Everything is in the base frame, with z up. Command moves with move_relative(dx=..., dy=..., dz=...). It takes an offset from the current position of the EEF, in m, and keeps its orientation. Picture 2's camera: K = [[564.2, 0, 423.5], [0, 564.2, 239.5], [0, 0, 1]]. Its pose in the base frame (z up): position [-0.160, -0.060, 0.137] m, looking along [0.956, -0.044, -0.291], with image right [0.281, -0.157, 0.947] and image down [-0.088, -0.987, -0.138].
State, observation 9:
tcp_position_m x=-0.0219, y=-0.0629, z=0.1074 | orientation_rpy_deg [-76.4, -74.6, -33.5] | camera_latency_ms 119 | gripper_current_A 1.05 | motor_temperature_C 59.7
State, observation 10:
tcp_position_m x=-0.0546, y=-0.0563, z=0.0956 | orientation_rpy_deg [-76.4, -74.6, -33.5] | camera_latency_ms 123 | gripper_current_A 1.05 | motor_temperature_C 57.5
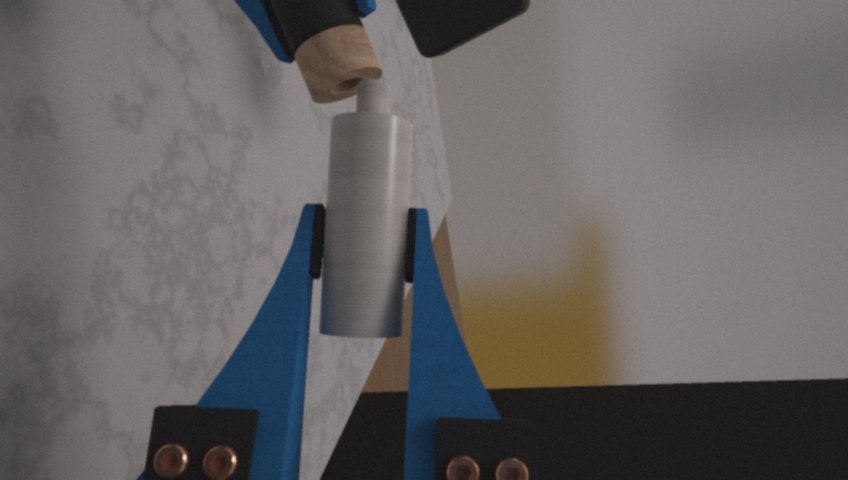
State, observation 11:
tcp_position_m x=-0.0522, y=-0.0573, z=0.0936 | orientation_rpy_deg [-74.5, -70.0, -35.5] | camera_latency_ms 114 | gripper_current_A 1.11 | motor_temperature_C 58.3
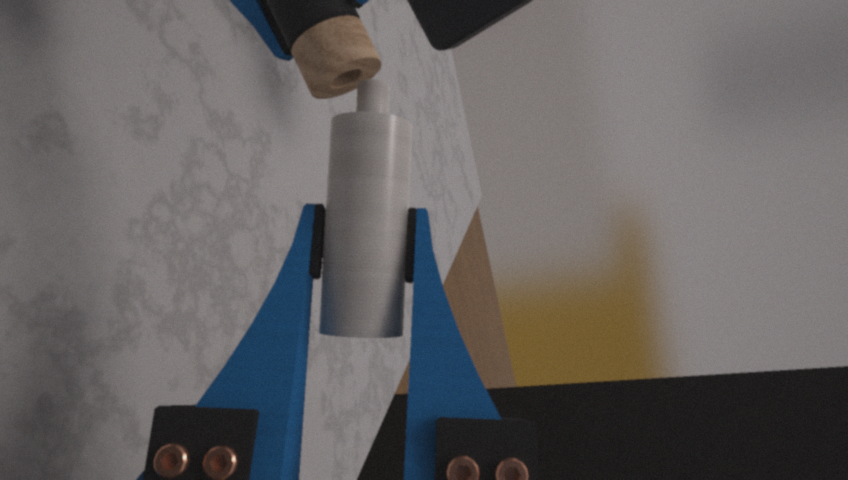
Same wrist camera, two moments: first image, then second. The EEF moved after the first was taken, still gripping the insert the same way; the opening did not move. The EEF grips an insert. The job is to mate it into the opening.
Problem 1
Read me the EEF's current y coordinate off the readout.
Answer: -0.0573 m
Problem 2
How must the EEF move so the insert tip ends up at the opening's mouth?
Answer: move_relative(dx=-0.0013, dy=0.0021, dz=-0.0053)
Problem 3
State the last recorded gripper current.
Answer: 1.11 A
